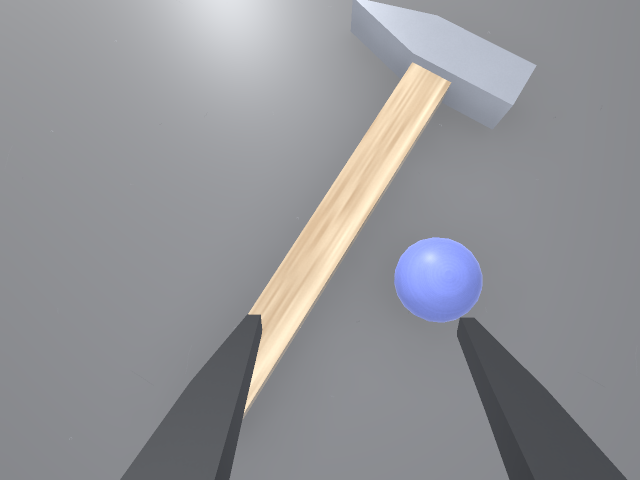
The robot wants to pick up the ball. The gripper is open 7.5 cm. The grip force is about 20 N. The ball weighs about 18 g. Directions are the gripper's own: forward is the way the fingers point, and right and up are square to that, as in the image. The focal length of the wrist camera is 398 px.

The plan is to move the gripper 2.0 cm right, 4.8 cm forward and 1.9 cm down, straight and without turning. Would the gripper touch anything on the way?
Yes.
